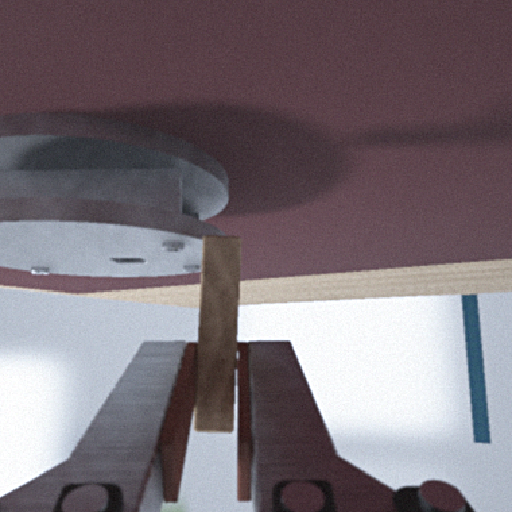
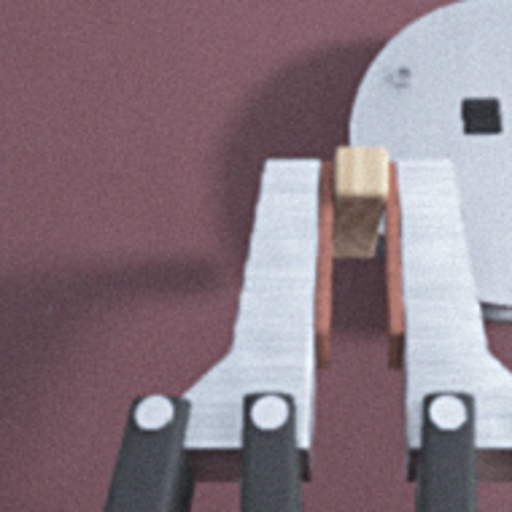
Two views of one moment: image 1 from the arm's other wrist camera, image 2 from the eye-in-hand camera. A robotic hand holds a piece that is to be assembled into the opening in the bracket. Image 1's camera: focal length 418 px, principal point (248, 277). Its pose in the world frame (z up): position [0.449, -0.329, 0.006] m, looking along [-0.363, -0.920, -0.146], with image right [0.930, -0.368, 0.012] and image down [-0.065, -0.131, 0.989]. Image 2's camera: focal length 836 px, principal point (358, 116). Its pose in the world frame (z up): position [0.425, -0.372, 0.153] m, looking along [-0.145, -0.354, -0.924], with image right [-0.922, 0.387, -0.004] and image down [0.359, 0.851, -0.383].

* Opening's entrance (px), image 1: (128, 260)
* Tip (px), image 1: (223, 239)
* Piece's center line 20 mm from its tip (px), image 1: (219, 329)
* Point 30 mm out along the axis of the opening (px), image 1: (125, 367)
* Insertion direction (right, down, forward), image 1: [-0.01, -0.99, 0.15]
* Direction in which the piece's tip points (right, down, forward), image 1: [0.04, -0.99, 0.12]
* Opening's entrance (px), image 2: (481, 115)
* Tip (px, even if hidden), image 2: (352, 238)
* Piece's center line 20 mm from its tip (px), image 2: (356, 208)
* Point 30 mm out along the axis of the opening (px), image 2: (502, 54)
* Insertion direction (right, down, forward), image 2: [0.00, 0.38, 0.92]
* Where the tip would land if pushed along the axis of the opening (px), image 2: (352, 238)
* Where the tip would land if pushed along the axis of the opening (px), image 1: (223, 237)
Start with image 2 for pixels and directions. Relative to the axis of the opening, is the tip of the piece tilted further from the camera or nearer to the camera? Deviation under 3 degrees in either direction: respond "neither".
neither
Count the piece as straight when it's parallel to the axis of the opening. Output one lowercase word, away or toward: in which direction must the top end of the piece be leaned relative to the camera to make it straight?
toward
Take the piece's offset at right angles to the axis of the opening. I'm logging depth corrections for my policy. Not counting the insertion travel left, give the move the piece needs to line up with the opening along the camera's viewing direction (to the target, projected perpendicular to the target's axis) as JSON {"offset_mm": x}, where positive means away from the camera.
{"offset_mm": 32.9}
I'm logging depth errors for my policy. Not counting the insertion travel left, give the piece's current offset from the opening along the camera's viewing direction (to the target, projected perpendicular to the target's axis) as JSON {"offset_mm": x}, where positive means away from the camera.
{"offset_mm": -32.9}
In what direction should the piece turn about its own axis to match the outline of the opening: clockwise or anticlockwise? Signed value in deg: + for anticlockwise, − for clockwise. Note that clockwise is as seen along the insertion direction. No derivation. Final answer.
1.5
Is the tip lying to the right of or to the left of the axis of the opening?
Left
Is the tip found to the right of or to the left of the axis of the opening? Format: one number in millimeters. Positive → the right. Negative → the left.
-21.8
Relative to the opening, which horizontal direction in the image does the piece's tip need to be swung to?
Right
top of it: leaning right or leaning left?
right
